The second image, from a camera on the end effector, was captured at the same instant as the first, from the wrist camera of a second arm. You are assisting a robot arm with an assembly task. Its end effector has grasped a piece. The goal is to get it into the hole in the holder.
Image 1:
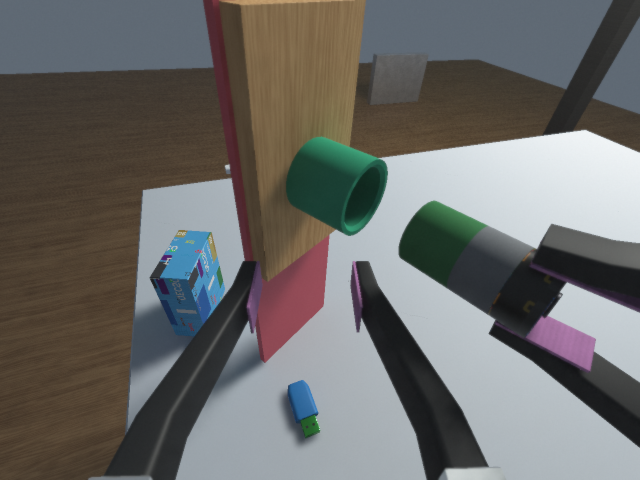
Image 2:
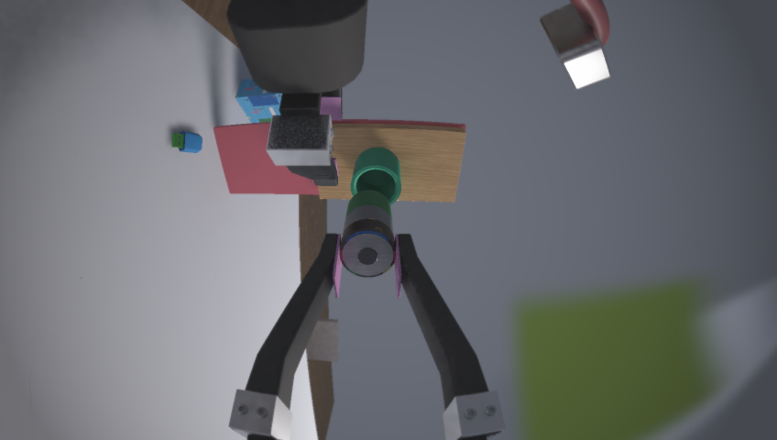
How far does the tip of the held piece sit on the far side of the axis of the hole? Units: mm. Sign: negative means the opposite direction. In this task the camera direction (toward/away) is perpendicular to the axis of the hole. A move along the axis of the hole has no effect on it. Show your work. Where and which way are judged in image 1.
Image 1: tip at (419, 230), hole at (365, 199)
Image 2: tip at (369, 209), hole at (375, 188)
Let g be the gap along the axis, d the offset away from image 1's camera, and s the offset downward in image 1
s ≈ 3.0 mm
In image 1 it looks 30.6 mm out along the axis: 0.92 g + 0.4 d = 30.6
In image 2 it looks -3.6 mm across the axis (right is positive): -0.54 d - 0.84 s = -3.6
Solving: g = 32.4 mm, d = 2.0 mm
Final answer: +2.0

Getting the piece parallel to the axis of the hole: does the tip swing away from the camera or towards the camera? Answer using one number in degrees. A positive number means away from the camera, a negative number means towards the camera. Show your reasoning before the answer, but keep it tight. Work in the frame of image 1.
If it were straight, the piece would be seen about 77° from end-on
It's seen about 68° from end-on
Its back end leans 77 - 68 = 9° towards the camera, so its tip points away from the camera
Final answer: -9

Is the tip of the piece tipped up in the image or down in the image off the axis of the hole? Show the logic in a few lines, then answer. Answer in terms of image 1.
Tip at (419, 230)
50 mm back along its center line: (521, 288)
If it were straight, that would be at (525, 281)
The difference has a component of 7.6 px down in the image
At about 2.44 px/mm, that's 7.6 / 2.44 = 3.1 mm
Its back end leans asin(3.1 / 50) = 4° that way, so its tip points up in the image
Final answer: Up
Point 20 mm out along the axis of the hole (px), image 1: (398, 214)
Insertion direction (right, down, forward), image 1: [-0.78, -0.45, 0.44]
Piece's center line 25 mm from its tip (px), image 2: (368, 225)
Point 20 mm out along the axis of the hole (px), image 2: (374, 201)
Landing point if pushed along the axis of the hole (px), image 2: (371, 187)
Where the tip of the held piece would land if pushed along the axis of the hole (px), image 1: (364, 204)
